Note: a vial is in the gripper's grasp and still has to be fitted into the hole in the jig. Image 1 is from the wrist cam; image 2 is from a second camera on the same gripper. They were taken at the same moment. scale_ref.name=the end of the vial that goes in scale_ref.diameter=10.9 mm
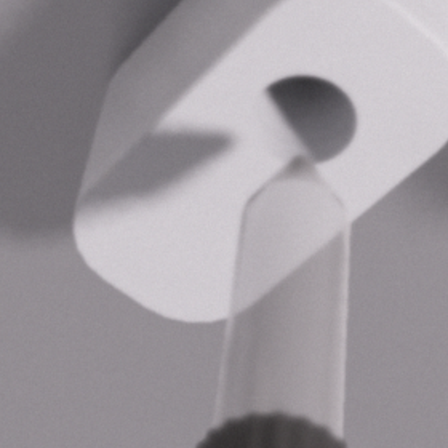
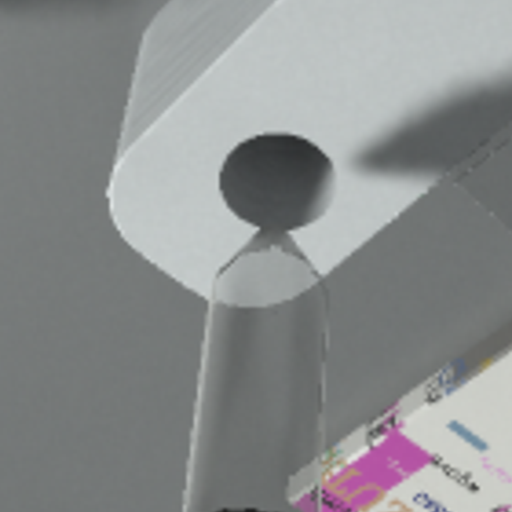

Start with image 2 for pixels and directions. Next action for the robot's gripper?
It's lined up and straight, so slide it straight in.
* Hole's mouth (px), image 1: [303, 121]
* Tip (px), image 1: [300, 166]
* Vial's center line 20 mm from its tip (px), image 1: [289, 289]
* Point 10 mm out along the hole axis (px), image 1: [299, 174]
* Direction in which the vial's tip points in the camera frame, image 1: [0.07, -0.69, 0.72]
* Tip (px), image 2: [273, 234]
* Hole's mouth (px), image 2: [278, 183]
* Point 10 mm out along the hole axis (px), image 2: [273, 242]
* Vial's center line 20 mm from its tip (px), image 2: [263, 371]
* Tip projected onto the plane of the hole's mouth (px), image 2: [278, 183]
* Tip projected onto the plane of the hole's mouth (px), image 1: [303, 120]
